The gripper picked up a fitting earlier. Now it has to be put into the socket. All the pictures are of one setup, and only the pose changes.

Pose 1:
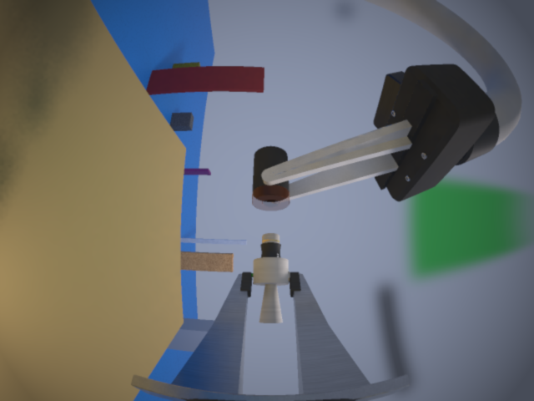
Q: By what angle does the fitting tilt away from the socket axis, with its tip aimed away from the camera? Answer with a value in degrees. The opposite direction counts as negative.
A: 0
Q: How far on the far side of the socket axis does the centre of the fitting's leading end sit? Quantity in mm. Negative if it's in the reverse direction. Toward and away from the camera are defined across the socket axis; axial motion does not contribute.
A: 0
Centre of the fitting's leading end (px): (270, 235)
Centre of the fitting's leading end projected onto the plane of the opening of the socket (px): (270, 203)
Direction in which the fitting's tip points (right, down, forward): [0.00, -0.90, 0.43]

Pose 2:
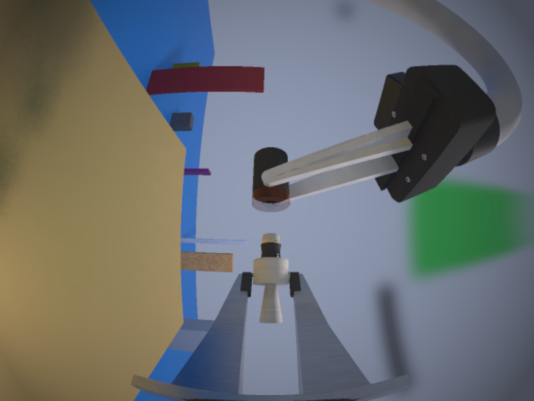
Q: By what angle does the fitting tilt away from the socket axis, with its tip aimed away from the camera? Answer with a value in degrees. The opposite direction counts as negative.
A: 0
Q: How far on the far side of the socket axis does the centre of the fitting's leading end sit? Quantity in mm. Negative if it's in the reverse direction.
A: 0
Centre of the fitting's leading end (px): (270, 235)
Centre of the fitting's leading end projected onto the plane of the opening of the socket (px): (270, 205)
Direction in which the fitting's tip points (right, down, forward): [0.00, -0.90, 0.43]

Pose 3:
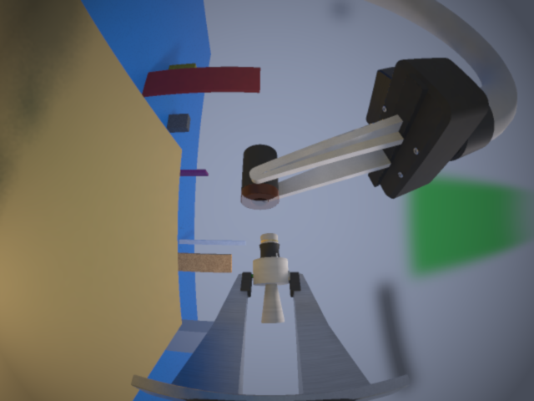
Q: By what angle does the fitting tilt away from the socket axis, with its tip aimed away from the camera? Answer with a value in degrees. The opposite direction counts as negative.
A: 0
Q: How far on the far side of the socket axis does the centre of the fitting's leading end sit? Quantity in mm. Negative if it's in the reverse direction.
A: 2
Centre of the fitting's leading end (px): (269, 235)
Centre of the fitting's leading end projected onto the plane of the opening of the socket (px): (268, 203)
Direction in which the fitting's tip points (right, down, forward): [-0.04, -0.90, 0.44]

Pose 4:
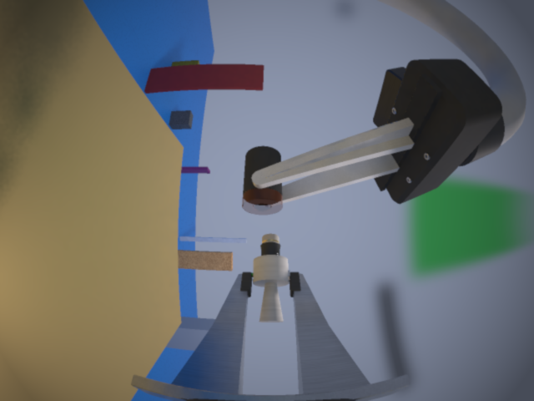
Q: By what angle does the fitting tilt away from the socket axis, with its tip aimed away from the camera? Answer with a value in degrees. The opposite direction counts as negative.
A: 8
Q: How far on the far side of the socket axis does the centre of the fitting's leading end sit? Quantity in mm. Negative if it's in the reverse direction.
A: 11
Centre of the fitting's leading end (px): (270, 237)
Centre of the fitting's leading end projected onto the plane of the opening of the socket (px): (270, 214)
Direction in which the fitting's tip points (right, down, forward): [-0.01, -0.83, 0.56]

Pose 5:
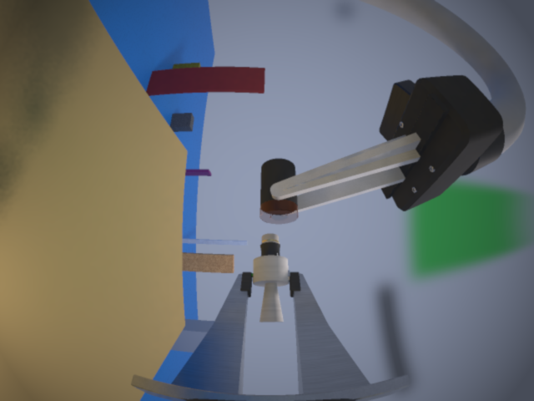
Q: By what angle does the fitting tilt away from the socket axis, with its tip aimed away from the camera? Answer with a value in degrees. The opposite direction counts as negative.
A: 6
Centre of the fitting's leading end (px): (270, 236)
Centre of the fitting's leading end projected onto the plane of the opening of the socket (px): (270, 217)
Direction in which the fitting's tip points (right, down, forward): [-0.02, -0.85, 0.53]

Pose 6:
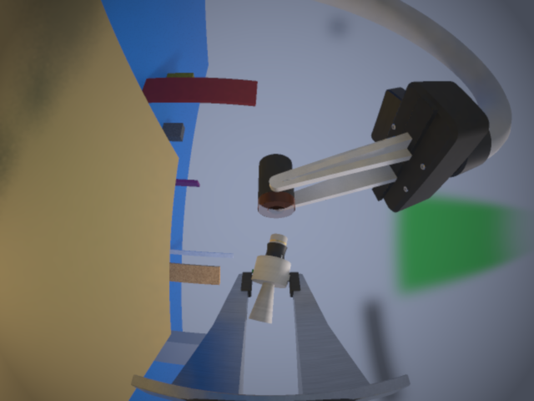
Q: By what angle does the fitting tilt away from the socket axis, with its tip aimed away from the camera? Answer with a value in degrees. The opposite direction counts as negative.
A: 0
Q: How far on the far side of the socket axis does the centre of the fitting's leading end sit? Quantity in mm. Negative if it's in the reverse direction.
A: 0
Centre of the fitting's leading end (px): (279, 236)
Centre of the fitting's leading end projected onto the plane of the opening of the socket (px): (278, 210)
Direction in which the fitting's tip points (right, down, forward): [0.21, -0.85, 0.47]

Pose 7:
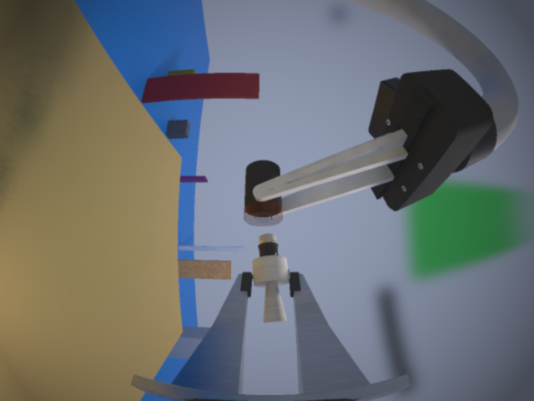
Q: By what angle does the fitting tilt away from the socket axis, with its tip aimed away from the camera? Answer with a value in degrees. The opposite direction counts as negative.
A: 4
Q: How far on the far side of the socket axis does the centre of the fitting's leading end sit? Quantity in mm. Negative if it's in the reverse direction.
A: 1
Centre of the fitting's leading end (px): (267, 236)
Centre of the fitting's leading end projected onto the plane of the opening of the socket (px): (266, 220)
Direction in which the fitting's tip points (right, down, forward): [-0.09, -0.85, 0.52]

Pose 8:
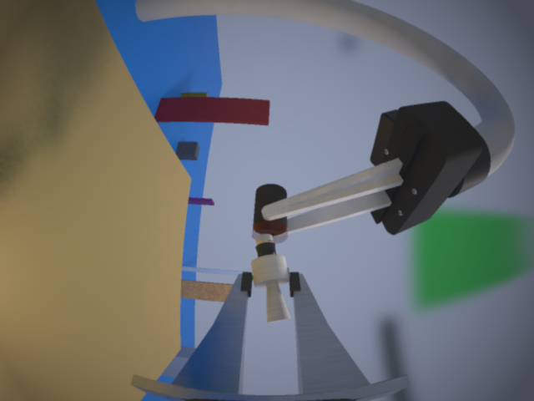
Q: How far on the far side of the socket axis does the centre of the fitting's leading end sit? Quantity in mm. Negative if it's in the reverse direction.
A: -16
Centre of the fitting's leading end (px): (263, 237)
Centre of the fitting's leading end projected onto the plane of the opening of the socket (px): (264, 227)
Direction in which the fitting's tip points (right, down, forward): [-0.17, -0.82, 0.55]
